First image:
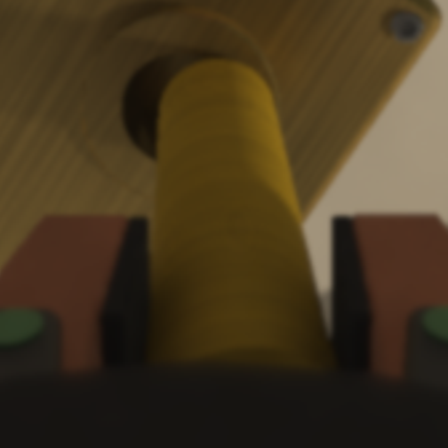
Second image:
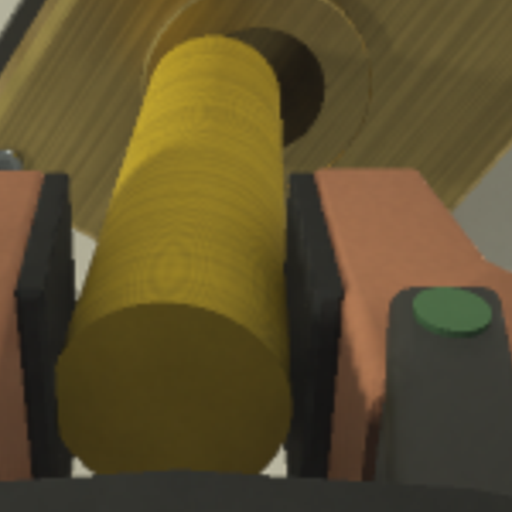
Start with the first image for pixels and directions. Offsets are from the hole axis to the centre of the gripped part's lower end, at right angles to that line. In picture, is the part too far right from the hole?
Yes

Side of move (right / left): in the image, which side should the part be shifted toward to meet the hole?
Left

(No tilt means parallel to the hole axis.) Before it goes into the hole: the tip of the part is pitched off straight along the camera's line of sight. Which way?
Toward the lens

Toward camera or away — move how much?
1 mm away from the camera.

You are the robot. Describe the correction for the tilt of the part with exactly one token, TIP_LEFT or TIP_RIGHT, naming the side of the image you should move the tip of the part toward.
TIP_RIGHT

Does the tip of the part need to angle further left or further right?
Further right

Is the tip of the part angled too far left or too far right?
Too far left
